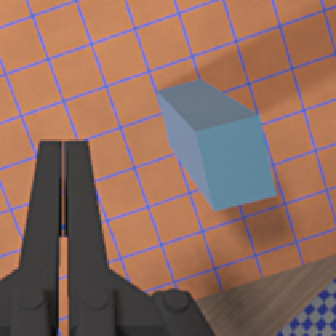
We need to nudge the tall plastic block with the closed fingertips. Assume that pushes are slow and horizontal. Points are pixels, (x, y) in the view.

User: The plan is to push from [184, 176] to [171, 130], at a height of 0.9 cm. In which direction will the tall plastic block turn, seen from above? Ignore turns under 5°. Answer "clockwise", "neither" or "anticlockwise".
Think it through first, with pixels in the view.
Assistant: In the view, it goes mostly up.
The center of mass is at [206, 134]. Projected to the push's height, it's at [189, 117].
The push's line passes left of the center of mass.
Pushing up, left of the center of mass, turns it clockwise.
Answer: clockwise
